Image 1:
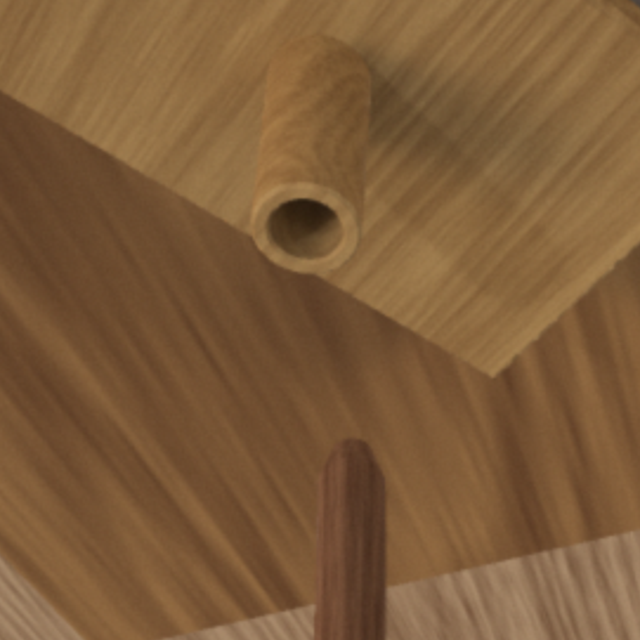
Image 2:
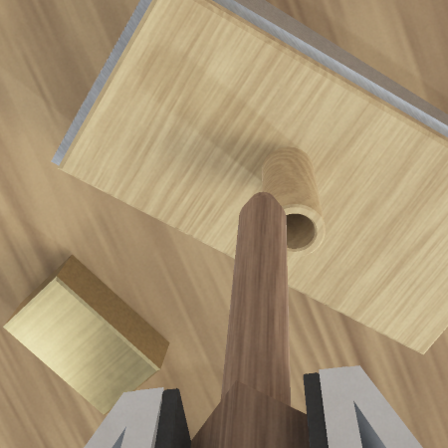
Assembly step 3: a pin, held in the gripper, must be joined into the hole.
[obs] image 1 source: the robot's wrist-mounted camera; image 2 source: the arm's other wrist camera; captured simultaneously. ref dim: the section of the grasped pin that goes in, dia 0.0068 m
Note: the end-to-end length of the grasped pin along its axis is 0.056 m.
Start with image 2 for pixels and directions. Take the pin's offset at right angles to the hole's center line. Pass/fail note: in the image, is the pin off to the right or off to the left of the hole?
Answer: Off to the left
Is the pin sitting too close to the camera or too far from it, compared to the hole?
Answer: Too close
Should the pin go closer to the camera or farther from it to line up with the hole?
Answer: Farther
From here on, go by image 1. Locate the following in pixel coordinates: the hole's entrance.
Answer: (306, 232)
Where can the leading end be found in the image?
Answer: (352, 452)
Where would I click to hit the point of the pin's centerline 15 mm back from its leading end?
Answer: (350, 568)
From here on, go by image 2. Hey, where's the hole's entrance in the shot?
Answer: (294, 232)
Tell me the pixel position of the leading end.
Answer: (263, 203)
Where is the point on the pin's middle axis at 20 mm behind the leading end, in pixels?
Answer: (259, 290)
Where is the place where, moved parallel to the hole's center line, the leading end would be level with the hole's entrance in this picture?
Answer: (261, 158)
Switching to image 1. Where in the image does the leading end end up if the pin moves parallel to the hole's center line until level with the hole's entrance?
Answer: (358, 348)
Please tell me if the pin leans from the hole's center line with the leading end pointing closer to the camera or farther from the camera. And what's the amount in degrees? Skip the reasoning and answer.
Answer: 0 degrees
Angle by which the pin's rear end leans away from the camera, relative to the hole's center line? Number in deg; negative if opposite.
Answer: 0
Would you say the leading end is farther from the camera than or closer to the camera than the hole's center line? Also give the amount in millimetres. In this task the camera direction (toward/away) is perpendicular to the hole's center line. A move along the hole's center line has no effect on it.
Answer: 14 mm farther
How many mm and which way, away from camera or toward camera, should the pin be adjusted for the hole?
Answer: 14 mm toward the camera.
